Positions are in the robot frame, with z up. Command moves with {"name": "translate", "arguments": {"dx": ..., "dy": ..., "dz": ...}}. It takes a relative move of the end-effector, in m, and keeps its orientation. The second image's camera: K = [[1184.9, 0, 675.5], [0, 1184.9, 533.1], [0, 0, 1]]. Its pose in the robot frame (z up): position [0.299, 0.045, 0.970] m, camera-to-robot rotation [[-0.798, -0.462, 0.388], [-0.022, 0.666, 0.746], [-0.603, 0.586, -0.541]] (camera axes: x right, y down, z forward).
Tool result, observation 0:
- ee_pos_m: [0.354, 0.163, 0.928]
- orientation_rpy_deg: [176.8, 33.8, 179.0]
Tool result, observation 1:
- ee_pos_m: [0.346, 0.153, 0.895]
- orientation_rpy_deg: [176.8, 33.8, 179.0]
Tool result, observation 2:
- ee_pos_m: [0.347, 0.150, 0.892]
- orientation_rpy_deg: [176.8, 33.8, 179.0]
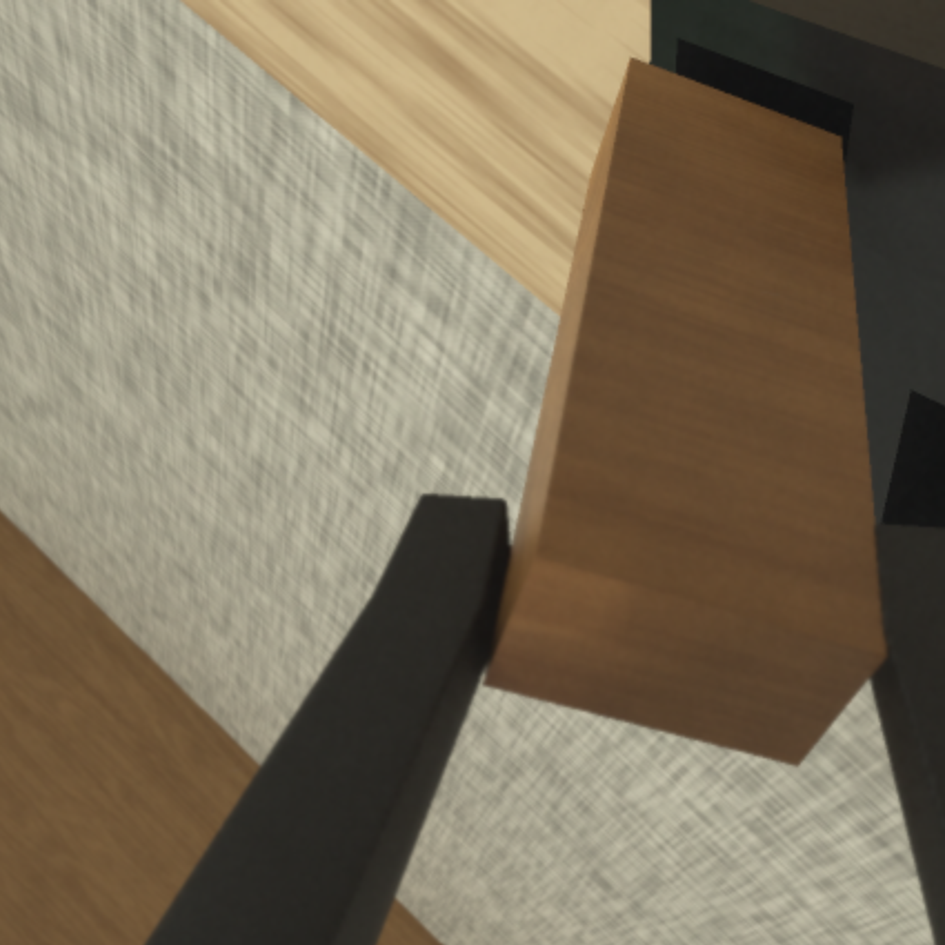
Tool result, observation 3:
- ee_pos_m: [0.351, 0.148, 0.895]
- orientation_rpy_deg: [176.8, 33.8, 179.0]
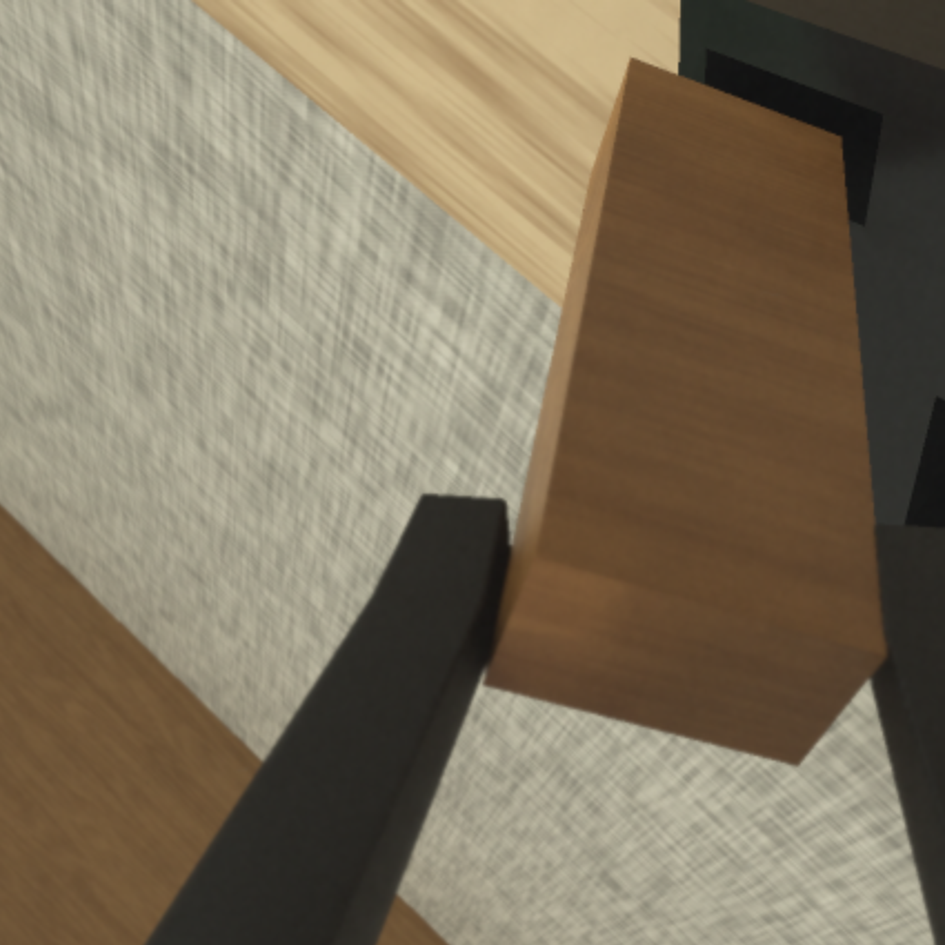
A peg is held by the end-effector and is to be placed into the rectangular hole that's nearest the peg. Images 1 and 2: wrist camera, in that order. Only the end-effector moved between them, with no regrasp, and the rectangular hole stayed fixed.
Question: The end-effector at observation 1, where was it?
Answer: [0.346, 0.153, 0.895]
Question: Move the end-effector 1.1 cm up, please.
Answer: {"name": "translate", "arguments": {"dx": 0.000, "dy": 0.000, "dz": 0.011}}
